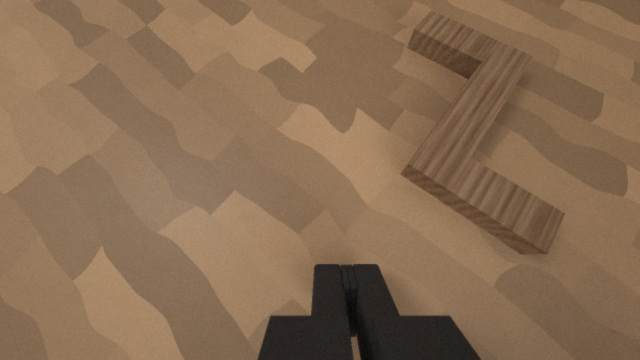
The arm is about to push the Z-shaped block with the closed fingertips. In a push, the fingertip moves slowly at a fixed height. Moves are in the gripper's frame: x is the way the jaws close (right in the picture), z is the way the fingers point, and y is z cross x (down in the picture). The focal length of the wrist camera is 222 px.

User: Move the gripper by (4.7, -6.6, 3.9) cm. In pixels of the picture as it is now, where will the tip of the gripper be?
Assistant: (423, 136)

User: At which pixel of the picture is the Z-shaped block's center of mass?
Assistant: (469, 113)

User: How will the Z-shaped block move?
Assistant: It slides, and turns clockwise by about 5° (seen from above).
